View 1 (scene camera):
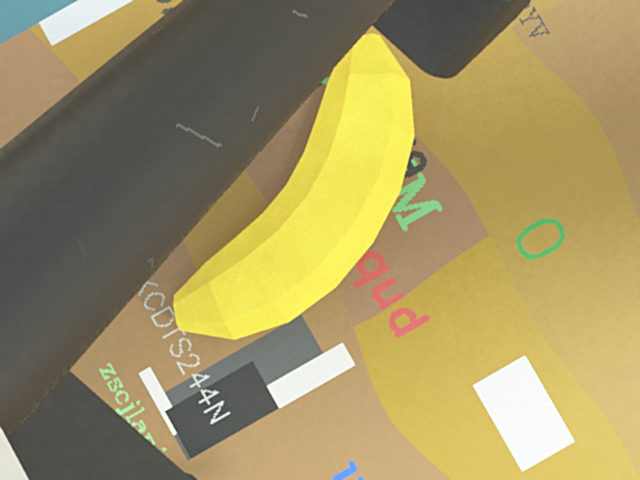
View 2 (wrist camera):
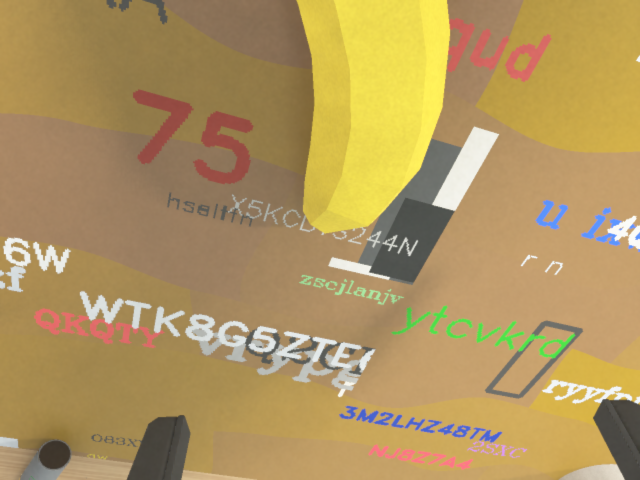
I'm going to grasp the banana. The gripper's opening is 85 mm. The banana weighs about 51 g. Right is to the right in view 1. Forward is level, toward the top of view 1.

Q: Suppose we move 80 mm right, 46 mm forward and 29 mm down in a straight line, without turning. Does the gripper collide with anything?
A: No
